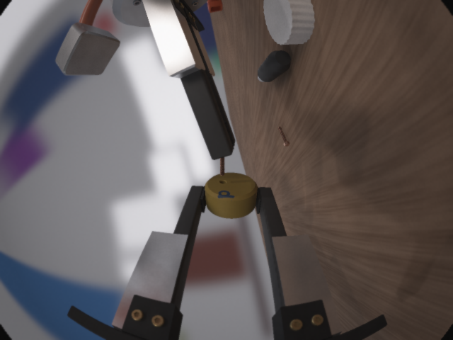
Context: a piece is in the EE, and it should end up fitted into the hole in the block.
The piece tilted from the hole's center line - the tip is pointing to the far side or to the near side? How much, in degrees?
Hard to tell from this view: probably between 16.0° to the near side and 12.0° to the far side. A closer look or another angle would help.
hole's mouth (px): x=223, y=181
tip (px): x=222, y=174
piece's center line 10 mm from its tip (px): x=222, y=160
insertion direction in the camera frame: [0.00, 0.90, 0.43]
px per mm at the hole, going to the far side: 0.7
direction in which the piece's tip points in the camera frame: [0.00, 0.90, 0.43]
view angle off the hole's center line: 60.3°
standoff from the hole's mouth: 6 mm
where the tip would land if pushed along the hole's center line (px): x=222, y=182
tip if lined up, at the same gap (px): x=223, y=173
